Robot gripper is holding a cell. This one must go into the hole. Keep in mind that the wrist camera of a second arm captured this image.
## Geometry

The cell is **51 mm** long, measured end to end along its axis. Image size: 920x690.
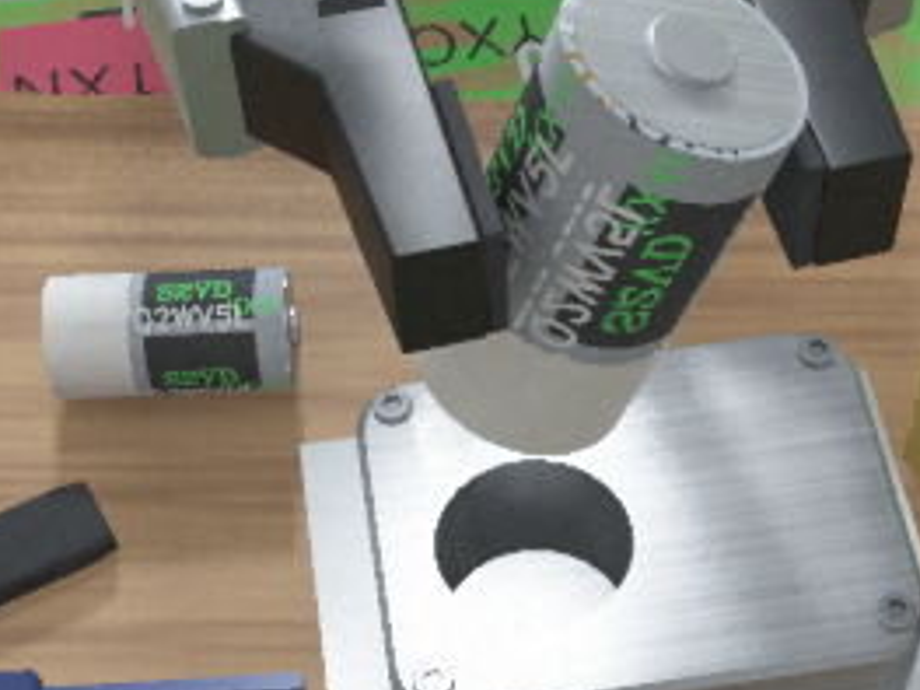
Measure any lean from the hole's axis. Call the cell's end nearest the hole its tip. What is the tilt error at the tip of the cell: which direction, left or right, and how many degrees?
Left, 19.7°
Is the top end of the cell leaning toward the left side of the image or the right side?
Right side
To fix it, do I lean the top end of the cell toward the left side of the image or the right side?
Left side
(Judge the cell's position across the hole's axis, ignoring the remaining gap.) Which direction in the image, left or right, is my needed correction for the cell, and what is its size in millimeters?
Right, 1.0 mm
